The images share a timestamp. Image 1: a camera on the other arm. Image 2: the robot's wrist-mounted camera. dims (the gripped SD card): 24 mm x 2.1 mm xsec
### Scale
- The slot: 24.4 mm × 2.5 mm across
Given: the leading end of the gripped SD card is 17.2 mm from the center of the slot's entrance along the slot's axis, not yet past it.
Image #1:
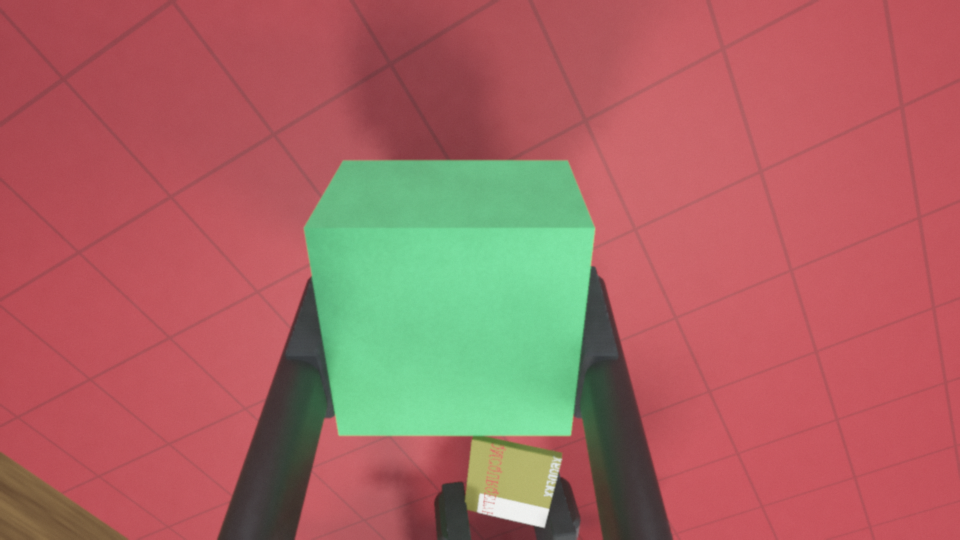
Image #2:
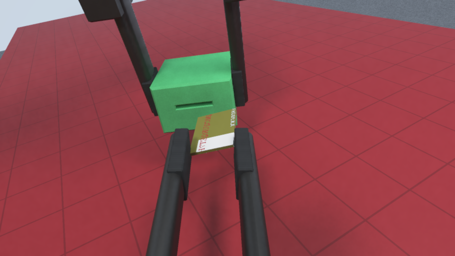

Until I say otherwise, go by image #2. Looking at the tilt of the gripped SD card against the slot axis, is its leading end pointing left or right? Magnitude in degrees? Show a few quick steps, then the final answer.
Leading end at [217, 114]
30 mm back along its center line: [211, 147]
If it were straight, that would be at [215, 144]
The difference has a component of 3.0 px left
At about 1.96 px/mm, that's 3.0 / 1.96 = 1.5 mm
Its rear end leans asin(1.5 / 30) = 3° that way, so its leading end points right
=> 3° right

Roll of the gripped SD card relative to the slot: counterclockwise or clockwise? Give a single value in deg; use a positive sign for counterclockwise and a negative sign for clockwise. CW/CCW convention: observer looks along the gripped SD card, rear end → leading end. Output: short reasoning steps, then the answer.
Across its leading end, its midline runs from [198, 118] to [236, 109]
Matched to the slot, that would run from [197, 115] to [236, 112]
So it's rolled about 11° counterclockwise
=> 11

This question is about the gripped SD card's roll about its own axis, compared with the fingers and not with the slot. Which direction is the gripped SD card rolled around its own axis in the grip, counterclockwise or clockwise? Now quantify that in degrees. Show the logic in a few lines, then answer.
Across its leading end, its midline runs from [198, 118] to [236, 109]
Square in the fingers, that would run from [197, 113] to [237, 114]
So it's rolled about 19° counterclockwise
=> 19° counterclockwise

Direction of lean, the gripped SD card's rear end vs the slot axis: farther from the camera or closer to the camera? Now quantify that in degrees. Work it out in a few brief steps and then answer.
If it were straight, the gripped SD card would be seen about 30° from end-on
It's seen about 36° from end-on
Its rear end leans 36 - 30 = 6° farther from the camera, so its leading end points closer to the camera
=> 6° farther

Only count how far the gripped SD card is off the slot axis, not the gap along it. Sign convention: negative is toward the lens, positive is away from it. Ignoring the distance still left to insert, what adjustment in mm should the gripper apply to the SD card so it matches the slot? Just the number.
6.1

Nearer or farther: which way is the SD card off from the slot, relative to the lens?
Nearer
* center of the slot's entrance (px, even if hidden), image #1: [454, 392]
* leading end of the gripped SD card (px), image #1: [517, 445]
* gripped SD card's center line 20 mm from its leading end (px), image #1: [508, 491]
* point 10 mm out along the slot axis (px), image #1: [455, 421]
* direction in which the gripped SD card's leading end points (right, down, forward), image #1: [0.08, -0.82, -0.57]
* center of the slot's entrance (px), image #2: [193, 105]
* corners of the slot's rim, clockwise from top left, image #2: [175, 106], [211, 101], [212, 105], [176, 109]
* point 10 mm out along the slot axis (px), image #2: [192, 113]
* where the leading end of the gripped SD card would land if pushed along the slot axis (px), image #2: [217, 100]
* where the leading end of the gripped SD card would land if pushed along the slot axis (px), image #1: [519, 397]

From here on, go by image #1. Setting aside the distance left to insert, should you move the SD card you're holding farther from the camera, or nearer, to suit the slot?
Farther

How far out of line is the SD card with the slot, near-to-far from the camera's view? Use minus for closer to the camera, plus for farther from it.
-1.1 mm

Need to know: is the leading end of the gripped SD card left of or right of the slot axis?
right
